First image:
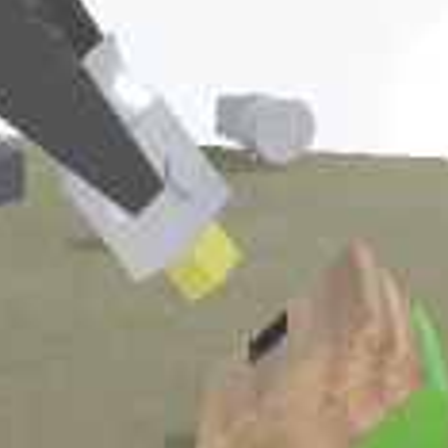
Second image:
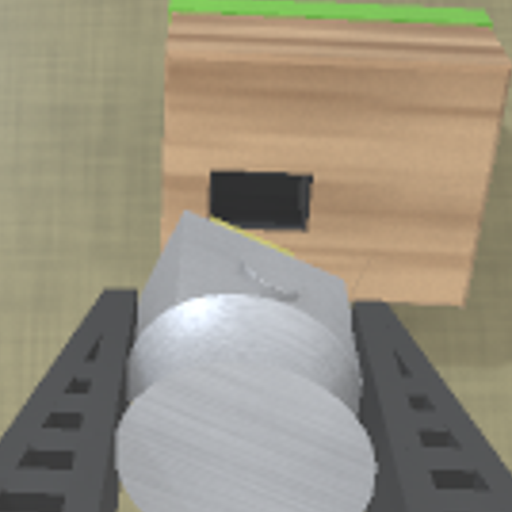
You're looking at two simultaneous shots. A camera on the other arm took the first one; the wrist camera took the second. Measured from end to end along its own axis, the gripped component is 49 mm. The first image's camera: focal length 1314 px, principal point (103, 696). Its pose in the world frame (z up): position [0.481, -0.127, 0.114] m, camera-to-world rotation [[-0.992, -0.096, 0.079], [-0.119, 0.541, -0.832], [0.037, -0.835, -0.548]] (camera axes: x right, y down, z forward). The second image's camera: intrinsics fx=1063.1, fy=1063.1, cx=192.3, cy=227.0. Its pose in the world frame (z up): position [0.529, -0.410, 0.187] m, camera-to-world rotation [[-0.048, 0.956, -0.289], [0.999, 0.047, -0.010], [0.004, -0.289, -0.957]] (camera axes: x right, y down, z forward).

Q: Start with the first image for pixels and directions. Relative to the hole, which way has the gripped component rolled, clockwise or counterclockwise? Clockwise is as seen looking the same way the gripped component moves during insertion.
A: clockwise
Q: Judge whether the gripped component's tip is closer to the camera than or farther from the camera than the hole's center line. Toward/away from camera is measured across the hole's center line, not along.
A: farther
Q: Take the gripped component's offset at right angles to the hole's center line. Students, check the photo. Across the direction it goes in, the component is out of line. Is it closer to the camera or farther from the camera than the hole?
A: Farther
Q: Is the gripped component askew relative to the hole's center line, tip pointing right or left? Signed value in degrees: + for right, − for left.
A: -5
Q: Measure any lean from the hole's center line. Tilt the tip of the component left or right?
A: Right
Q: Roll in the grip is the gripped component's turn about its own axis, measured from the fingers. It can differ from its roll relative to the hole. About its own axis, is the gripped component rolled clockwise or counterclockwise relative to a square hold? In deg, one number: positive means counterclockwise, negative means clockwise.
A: -23
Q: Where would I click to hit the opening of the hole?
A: (267, 338)
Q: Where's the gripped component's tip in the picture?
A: (216, 279)
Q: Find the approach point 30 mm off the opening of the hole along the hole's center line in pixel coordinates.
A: (169, 231)
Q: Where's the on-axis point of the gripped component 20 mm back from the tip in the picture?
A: (156, 200)
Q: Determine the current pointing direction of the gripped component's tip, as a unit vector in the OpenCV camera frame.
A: [0.63, 0.69, 0.36]
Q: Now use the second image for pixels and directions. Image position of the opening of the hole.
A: (259, 201)
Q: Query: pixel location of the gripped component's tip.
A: (240, 254)
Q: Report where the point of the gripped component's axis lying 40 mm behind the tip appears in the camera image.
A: (244, 412)
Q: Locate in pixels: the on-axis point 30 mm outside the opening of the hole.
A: (264, 309)
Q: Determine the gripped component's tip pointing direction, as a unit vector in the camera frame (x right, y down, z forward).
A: [0.03, -0.42, 0.91]
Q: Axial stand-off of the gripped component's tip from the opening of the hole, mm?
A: 16.0 mm
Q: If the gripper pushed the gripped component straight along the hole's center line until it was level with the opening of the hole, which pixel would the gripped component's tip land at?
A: (239, 201)
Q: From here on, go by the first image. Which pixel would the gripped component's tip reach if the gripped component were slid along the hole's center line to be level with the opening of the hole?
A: (267, 334)
